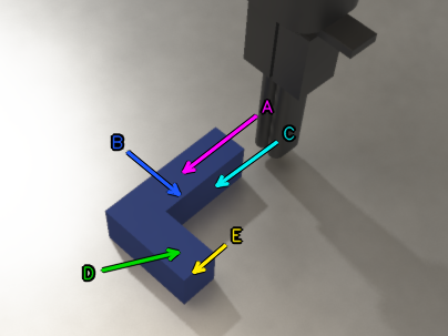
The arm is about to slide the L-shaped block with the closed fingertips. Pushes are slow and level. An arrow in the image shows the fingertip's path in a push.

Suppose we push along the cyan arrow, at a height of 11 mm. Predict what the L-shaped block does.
It slides along with almost no turn.
